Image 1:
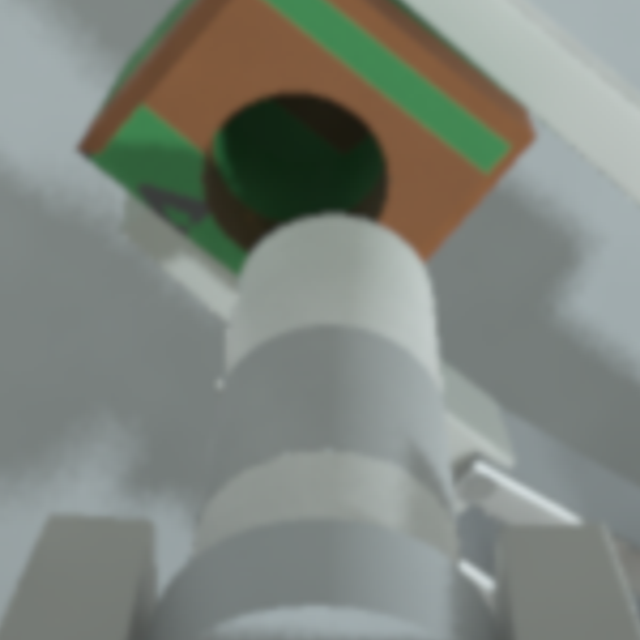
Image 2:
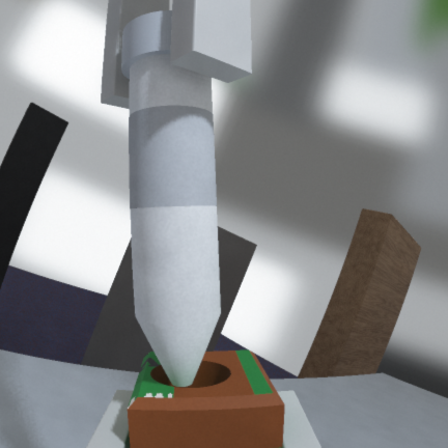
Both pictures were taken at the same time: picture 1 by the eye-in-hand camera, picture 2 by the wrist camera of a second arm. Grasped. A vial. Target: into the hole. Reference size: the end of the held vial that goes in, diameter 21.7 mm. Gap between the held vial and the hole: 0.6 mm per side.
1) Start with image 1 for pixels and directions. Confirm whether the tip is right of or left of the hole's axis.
right
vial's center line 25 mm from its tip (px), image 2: [176, 292]
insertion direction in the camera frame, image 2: [0.01, 0.99, -0.13]
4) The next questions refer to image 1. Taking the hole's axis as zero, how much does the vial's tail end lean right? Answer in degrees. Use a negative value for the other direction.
0
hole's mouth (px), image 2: [190, 372]
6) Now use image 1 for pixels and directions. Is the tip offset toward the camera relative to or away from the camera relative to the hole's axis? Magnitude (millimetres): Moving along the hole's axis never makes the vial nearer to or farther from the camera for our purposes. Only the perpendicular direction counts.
away, 6.7 mm
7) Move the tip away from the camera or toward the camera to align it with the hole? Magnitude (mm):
toward, 6.7 mm
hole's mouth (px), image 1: [295, 180]
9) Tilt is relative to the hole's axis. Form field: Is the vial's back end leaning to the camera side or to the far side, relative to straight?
The back end leans 3° to the far side.
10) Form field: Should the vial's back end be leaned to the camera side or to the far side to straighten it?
The back end should be leaned 3° to the camera side.
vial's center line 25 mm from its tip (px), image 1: [333, 325]
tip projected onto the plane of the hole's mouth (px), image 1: [335, 234]
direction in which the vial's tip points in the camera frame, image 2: [0.04, 0.99, -0.09]
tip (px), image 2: [182, 382]
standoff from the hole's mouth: 0.3 mm
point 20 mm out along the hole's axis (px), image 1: [287, 238]
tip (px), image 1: [335, 235]
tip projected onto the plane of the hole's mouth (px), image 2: [182, 383]
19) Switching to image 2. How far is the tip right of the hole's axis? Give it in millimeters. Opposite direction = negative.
-2.4
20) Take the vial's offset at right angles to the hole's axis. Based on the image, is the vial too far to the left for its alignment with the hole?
Yes
